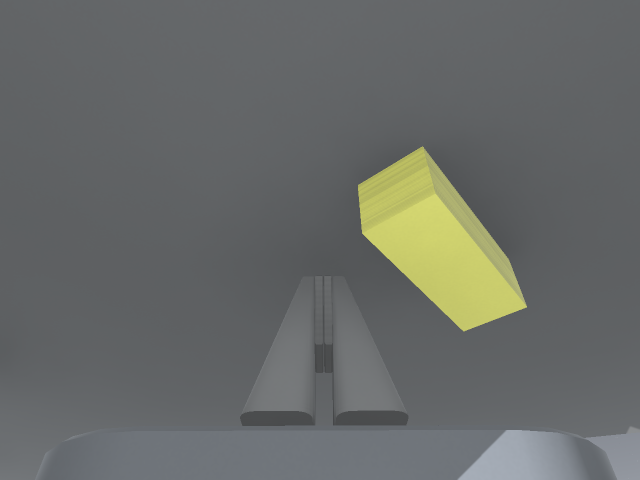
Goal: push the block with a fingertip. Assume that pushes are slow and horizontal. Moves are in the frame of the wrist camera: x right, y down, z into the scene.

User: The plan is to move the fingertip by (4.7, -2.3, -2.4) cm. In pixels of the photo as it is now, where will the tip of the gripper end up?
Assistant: (497, 215)

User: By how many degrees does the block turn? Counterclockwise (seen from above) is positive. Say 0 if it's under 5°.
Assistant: -38
